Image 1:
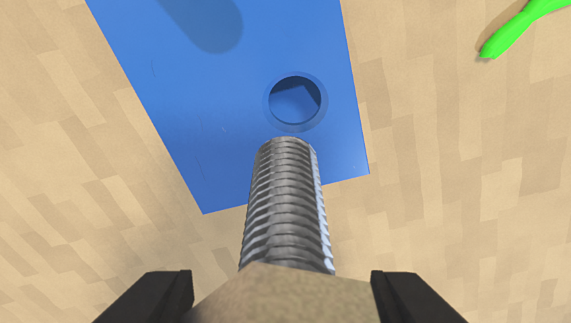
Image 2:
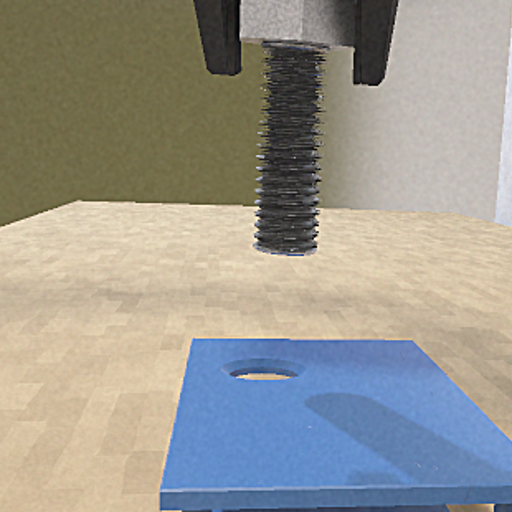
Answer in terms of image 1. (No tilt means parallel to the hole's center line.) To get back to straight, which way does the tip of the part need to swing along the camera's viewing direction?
Toward the camera
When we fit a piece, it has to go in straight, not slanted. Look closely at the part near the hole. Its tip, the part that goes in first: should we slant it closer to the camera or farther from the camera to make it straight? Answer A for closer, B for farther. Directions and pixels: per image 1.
A
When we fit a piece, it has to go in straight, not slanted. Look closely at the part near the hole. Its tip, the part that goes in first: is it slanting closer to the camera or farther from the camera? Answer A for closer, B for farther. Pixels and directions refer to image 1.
B
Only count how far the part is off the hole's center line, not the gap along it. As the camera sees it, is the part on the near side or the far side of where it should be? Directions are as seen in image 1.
the far side
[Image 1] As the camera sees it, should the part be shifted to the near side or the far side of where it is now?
the near side
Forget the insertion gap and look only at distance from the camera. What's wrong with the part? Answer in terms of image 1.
Too far from the camera.
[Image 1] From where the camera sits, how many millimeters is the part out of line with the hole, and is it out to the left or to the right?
4.6 mm, to the left
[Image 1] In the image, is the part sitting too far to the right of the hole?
No
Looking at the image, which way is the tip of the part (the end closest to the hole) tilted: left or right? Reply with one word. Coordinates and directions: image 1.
right
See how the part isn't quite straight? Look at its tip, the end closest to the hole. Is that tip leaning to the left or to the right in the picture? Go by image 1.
Right
